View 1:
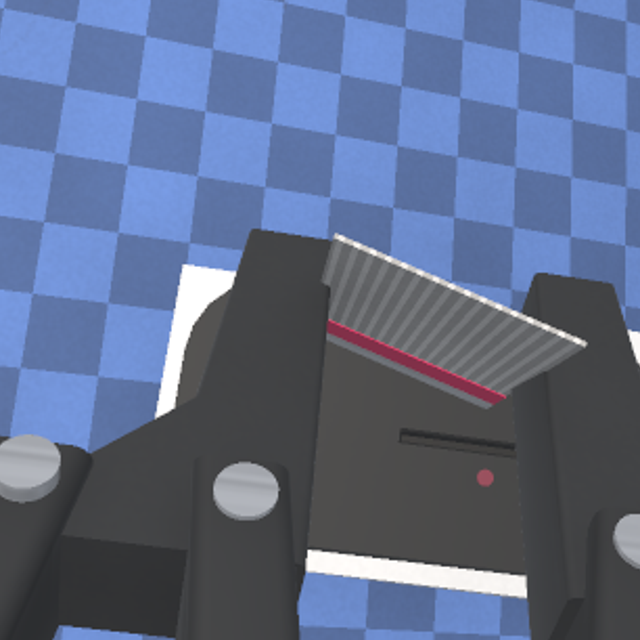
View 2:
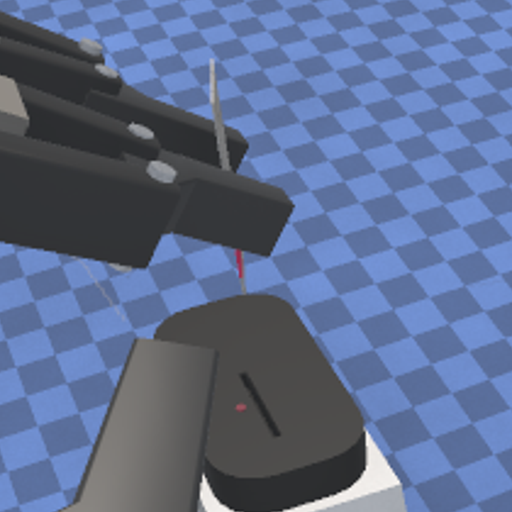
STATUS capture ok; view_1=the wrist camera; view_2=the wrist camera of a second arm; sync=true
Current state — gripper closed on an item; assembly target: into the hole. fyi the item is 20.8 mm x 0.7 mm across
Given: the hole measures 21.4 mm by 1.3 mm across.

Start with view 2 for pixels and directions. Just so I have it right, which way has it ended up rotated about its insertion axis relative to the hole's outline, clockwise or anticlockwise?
Clockwise

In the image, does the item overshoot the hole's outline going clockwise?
Yes.

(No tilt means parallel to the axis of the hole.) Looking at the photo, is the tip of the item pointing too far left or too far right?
It's pointing too far right.

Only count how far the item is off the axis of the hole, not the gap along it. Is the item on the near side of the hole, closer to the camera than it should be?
No

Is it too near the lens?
No

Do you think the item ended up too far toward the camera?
No

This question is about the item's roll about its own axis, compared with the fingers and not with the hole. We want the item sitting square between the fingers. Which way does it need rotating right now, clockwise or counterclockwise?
It needs rotating counterclockwise, by 15.6°.

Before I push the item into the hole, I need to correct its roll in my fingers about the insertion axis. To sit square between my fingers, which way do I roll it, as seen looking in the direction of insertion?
Counterclockwise

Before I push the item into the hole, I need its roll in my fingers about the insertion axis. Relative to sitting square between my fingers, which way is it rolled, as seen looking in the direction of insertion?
Clockwise
